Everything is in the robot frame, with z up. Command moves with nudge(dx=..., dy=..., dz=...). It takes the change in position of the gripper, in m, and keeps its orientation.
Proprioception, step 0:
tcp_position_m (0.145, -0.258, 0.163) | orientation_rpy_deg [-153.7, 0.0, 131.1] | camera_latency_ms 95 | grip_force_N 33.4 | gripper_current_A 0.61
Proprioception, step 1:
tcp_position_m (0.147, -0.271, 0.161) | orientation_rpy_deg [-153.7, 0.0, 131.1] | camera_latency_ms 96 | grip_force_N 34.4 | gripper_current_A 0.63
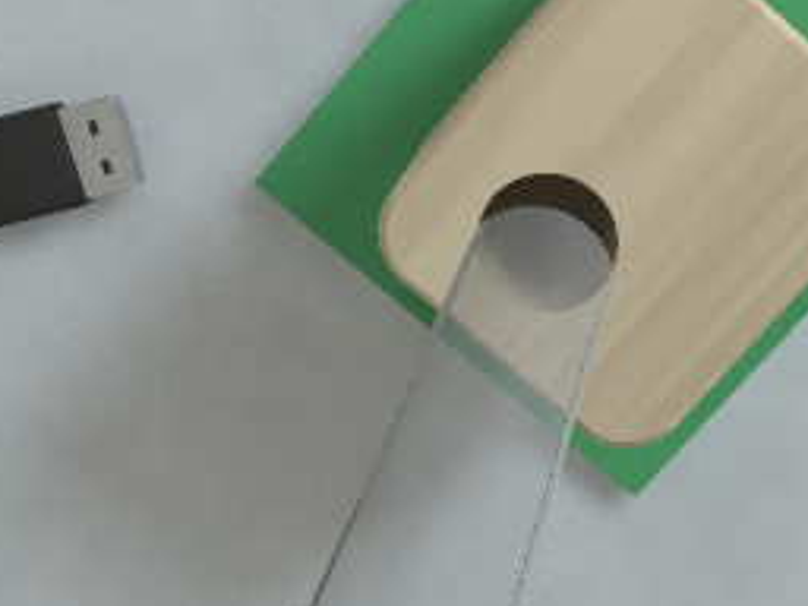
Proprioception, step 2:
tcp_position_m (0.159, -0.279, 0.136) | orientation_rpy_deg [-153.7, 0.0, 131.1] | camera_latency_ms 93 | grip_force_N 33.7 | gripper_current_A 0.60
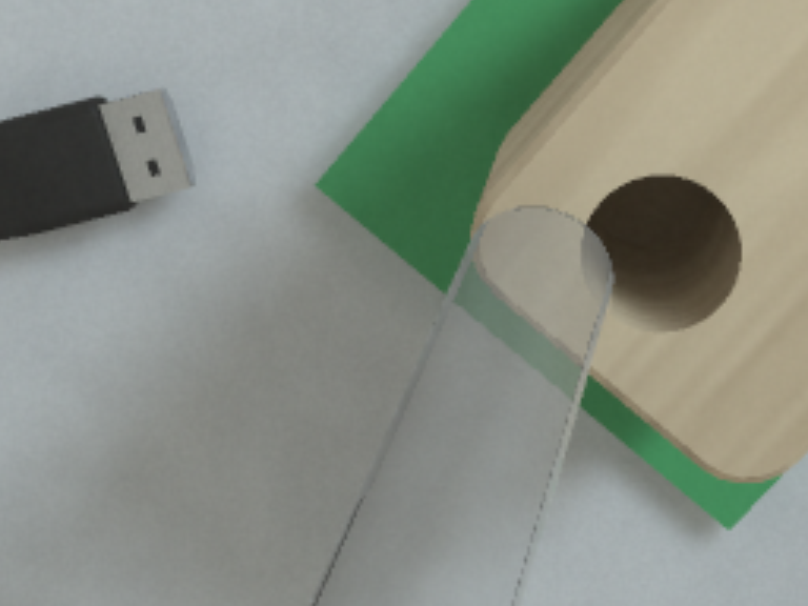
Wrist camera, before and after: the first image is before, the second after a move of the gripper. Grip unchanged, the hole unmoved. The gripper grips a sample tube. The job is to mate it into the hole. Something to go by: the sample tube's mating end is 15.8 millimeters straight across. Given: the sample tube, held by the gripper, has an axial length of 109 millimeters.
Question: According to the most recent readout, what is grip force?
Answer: 33.7 N
